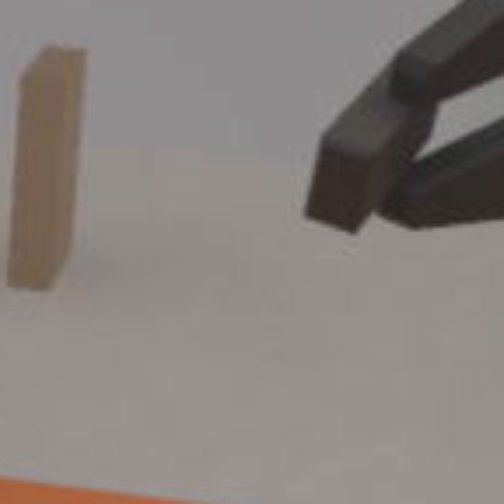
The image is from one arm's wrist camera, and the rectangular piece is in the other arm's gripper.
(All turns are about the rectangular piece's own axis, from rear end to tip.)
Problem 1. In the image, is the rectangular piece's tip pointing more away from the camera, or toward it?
Toward

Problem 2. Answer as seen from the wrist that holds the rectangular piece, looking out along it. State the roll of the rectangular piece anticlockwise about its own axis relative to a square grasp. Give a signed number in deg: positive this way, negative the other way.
6
